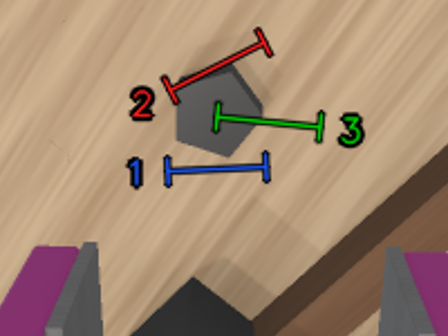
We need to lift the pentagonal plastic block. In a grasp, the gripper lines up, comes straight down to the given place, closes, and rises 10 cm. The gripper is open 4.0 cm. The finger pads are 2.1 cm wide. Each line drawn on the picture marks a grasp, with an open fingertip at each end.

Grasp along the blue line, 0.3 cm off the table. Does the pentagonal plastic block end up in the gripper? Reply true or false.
false
